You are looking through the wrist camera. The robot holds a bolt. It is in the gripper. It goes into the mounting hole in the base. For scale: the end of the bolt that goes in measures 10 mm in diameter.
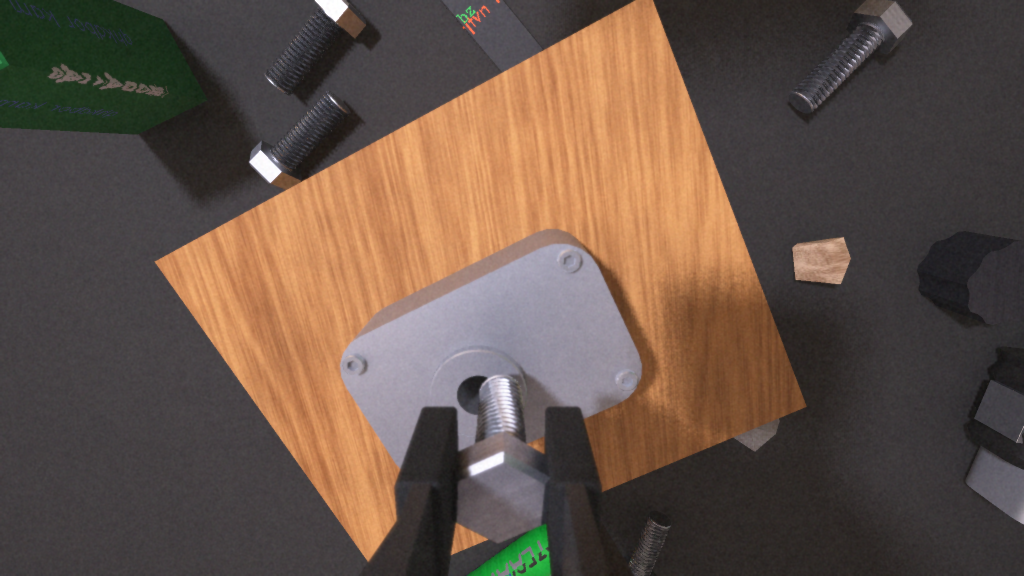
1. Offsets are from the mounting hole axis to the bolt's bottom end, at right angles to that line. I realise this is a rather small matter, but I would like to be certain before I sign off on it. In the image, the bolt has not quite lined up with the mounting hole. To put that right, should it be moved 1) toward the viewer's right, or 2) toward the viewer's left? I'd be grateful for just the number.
2
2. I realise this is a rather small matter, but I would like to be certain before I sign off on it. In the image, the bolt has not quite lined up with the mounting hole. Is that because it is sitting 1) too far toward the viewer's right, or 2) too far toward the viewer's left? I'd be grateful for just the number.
1
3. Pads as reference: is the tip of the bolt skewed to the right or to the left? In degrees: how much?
1 degree left
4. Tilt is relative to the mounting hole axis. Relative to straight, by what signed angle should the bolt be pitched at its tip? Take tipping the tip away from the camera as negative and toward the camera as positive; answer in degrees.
-2°
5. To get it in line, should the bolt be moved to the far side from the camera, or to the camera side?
To the far side from the camera, 5 mm.
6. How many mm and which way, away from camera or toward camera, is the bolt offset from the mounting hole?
5 mm toward the camera.
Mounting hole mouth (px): x=478, y=395
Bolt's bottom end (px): x=500, y=393
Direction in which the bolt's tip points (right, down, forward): [-0.02, -0.29, 0.96]
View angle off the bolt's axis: 29 degrees
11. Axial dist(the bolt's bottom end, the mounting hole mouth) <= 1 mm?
No
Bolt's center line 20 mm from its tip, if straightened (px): x=498, y=443
